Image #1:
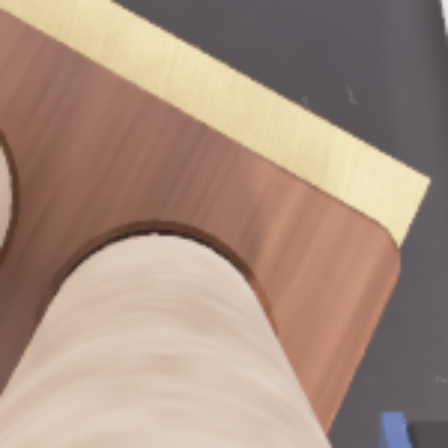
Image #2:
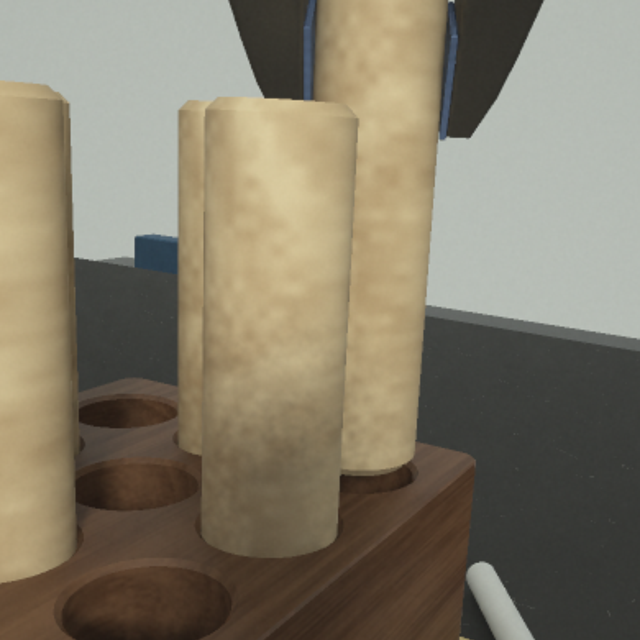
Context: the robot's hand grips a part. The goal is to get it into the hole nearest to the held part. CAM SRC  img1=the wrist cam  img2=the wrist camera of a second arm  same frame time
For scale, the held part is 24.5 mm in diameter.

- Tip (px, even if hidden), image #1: [155, 357]
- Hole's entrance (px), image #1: [154, 353]
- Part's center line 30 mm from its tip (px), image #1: [154, 424]
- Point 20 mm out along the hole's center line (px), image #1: [153, 393]
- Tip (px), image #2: [356, 457]
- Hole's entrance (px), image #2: [355, 468]
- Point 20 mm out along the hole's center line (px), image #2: [360, 378]
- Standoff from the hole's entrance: 2.5 mm
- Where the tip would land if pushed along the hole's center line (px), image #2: [355, 468]
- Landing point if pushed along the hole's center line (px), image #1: [155, 353]
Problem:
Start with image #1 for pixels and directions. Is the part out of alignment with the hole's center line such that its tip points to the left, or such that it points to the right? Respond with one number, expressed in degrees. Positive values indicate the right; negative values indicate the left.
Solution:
0
